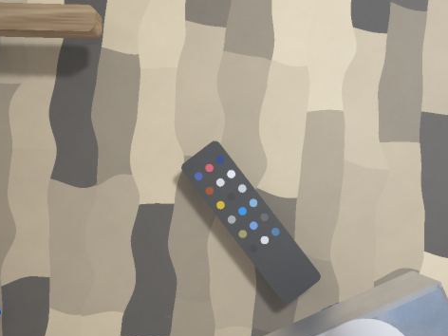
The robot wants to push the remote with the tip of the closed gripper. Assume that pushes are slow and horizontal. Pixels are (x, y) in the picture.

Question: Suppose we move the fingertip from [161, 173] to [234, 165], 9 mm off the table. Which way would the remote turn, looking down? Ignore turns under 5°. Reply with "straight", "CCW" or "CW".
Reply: CW
